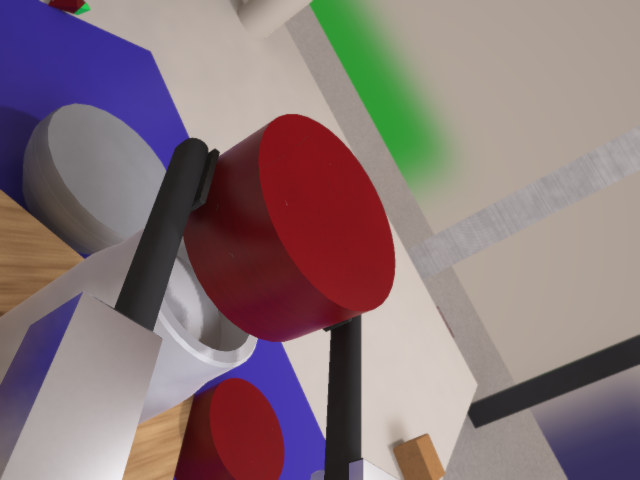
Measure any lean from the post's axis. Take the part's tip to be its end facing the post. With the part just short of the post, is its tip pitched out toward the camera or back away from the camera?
Back away from the camera
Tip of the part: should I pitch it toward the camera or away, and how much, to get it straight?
Toward, 12°
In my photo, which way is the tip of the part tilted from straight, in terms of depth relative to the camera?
Away from the camera
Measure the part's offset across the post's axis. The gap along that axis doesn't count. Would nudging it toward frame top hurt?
Yes
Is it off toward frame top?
Yes
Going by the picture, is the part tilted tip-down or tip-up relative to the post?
tip-up
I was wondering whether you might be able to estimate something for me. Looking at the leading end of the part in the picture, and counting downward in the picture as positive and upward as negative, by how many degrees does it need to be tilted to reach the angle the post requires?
+3°
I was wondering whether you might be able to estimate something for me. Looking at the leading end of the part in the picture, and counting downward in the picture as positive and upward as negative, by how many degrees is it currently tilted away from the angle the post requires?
-3°
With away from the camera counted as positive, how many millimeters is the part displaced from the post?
-1 mm
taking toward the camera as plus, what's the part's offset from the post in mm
+1 mm
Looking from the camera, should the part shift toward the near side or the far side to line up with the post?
Far side
